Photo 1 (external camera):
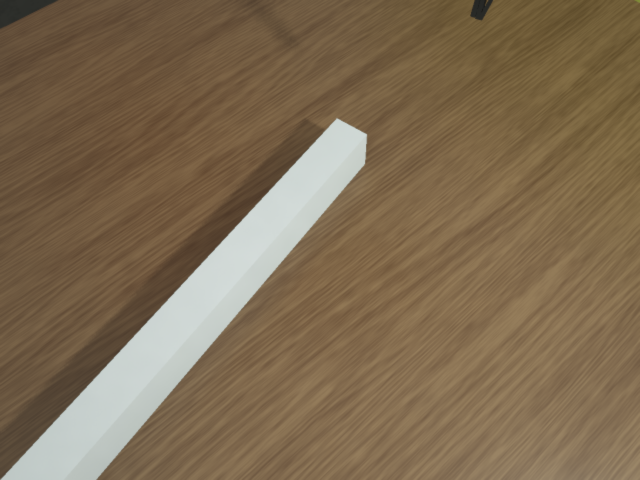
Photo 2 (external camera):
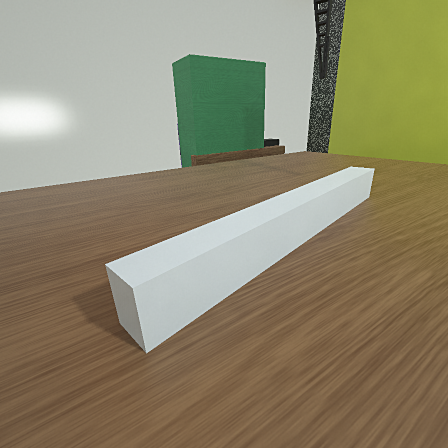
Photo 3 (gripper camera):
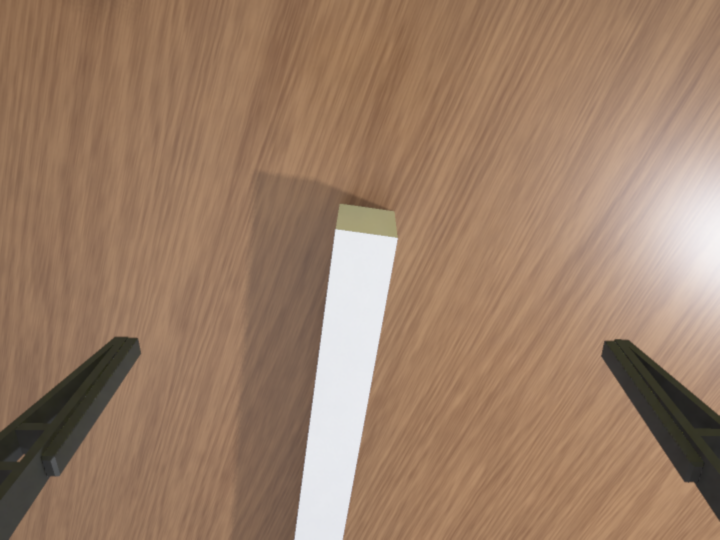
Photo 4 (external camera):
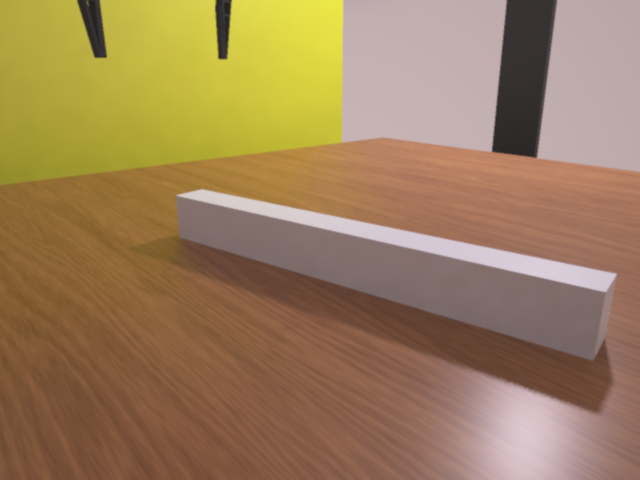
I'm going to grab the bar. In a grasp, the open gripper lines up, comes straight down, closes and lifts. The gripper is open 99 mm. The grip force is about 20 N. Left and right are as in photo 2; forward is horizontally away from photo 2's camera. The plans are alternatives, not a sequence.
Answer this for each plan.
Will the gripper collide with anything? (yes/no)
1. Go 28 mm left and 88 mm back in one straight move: no
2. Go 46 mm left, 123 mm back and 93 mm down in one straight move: yes
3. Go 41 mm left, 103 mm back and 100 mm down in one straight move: yes
